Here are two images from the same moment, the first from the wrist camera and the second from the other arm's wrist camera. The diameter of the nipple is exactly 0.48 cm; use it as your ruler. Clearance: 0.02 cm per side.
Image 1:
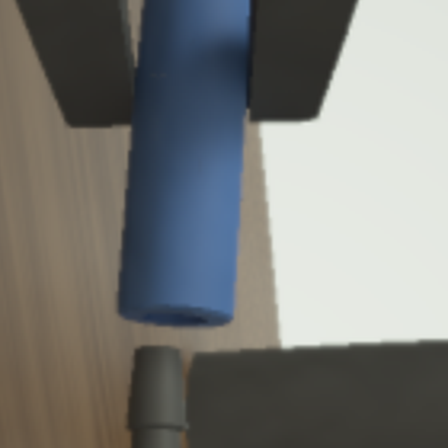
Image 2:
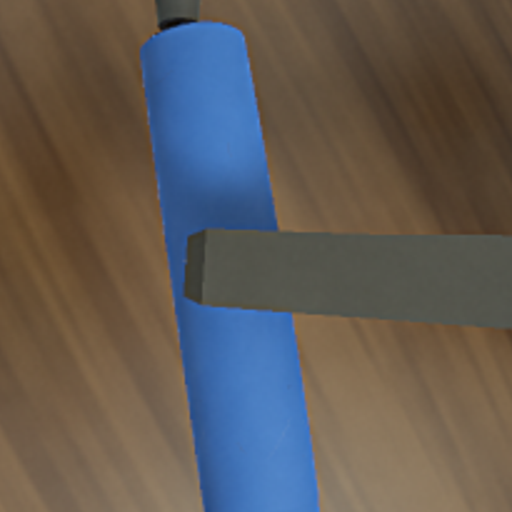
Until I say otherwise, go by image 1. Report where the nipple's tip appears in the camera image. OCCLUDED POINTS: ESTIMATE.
(157, 351)
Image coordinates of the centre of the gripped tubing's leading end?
(174, 319)
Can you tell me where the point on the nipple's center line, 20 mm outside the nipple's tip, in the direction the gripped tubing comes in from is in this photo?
(163, 127)
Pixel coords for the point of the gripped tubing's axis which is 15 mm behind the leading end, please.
(186, 141)
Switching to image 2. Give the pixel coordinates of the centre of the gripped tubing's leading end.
(191, 44)
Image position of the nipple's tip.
(178, 25)
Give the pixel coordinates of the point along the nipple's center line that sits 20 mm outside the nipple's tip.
(182, 245)
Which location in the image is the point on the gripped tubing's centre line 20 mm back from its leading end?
(226, 268)
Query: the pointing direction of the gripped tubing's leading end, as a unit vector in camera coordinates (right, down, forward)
[-0.14, -0.96, 0.23]
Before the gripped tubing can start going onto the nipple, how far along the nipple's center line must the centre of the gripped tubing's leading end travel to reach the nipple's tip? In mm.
2 mm
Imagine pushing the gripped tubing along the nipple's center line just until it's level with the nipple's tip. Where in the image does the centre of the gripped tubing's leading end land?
(191, 19)
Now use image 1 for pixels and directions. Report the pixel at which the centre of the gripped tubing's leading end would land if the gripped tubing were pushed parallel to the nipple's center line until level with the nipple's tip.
(174, 347)
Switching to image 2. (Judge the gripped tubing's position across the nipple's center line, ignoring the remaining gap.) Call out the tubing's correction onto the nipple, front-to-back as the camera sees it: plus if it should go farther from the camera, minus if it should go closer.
+1 mm
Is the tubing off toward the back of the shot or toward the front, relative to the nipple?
Toward the front
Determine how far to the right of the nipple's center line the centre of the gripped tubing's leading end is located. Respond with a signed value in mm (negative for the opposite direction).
1
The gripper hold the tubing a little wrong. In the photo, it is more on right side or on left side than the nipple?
Right side
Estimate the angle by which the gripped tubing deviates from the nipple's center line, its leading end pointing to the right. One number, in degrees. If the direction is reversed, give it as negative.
-7
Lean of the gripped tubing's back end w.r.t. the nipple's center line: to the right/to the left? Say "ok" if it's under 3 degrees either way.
Right
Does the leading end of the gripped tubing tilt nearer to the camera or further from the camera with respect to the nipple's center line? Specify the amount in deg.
Further, 3 degrees
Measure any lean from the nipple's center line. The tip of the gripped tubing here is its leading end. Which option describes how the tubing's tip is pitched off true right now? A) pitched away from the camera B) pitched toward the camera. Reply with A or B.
A
